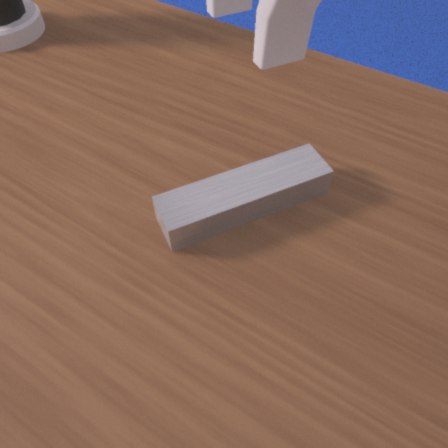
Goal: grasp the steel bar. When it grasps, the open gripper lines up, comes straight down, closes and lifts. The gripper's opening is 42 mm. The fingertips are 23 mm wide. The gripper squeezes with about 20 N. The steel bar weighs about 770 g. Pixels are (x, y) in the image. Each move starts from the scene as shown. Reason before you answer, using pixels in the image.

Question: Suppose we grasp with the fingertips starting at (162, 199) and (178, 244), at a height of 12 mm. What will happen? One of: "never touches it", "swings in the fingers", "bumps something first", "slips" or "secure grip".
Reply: Way in: clear.
The fingers overlap it by 12 mm from their tips.
Width at the pads: 33 mm
Once gripped, the pads press on it head-on.
Weight: about 770 g
Center of mass: (244, 194), 57 mm horizontally from the middle of where it's gripped
That's more twist than the pads can resist.
Answer: swings in the fingers

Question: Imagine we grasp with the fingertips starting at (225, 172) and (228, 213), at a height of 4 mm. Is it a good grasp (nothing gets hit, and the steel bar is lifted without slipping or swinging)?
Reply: Way in: a finger hits the steel bar at (212, 206).
Answer: No

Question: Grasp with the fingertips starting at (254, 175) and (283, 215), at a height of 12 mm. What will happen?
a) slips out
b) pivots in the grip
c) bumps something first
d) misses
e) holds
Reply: Way in: a finger hits the steel bar at (267, 158).
Answer: c
